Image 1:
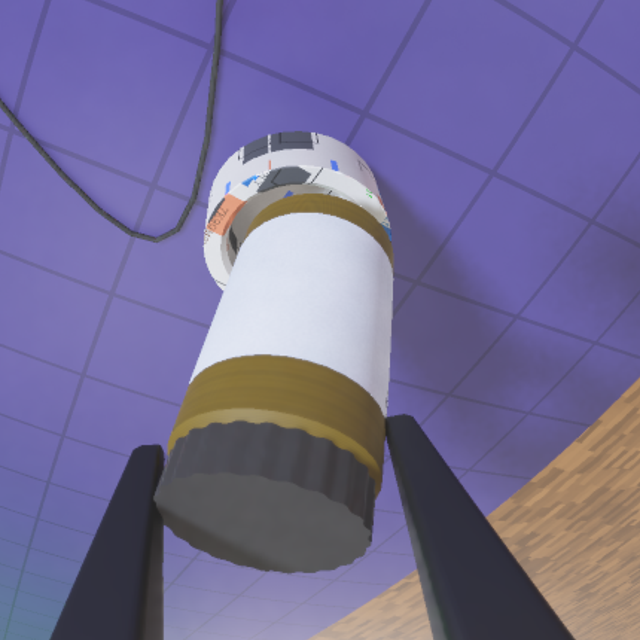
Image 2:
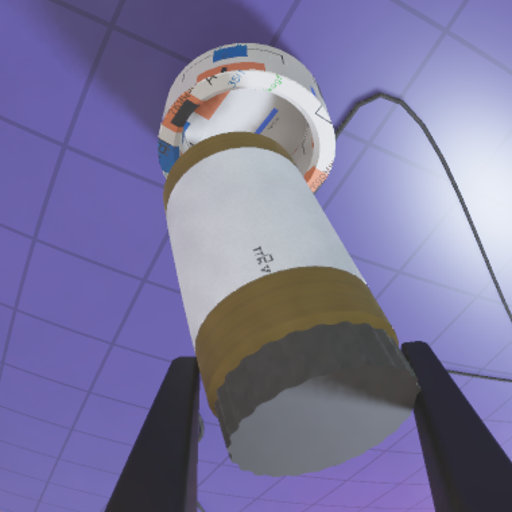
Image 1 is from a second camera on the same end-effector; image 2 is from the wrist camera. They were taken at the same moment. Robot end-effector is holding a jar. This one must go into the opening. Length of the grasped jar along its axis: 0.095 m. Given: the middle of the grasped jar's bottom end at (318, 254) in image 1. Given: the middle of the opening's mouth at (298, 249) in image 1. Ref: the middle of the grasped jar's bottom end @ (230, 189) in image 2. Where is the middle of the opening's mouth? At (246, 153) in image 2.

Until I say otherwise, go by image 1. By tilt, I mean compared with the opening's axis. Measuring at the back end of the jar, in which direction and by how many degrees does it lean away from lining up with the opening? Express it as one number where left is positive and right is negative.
+12°

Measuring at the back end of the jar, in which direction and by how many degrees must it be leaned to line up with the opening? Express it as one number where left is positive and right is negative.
-12°

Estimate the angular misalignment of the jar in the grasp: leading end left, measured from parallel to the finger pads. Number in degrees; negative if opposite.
-14

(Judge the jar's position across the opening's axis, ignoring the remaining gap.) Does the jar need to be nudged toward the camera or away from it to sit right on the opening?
Away from it
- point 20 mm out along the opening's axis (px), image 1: (301, 287)
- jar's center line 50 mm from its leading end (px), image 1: (294, 373)
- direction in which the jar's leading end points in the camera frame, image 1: [0.15, -0.50, 0.85]
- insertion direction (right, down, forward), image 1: [-0.06, -0.50, 0.87]
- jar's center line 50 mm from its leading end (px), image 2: (270, 291)
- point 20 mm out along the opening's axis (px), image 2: (248, 185)
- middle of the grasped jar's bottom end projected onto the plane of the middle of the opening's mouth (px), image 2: (230, 169)
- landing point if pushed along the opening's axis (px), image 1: (315, 232)
